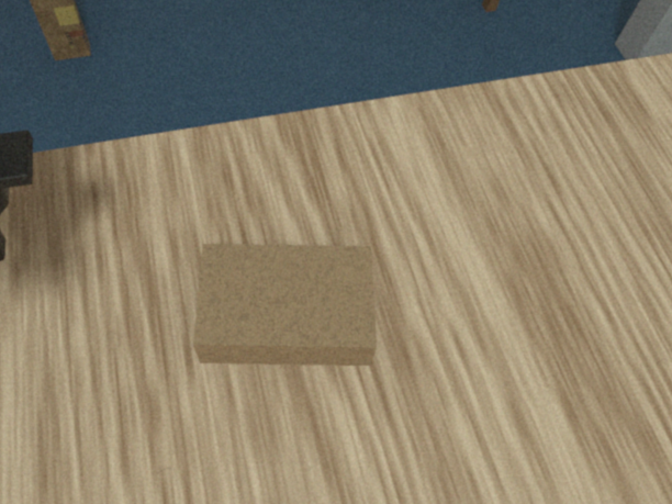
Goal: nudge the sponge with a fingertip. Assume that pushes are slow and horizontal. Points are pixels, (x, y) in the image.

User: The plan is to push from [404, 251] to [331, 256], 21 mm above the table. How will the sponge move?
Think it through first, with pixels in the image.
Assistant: In the image, it goes mostly left.
The center of mass is at [286, 304]. Projected to the push's height, it's at [286, 298].
The push's line passes above the center of mass.
Pushing left, above the center of mass, turns it counterclockwise.
Answer: It slides, and turns counterclockwise by about 15° (seen from above).
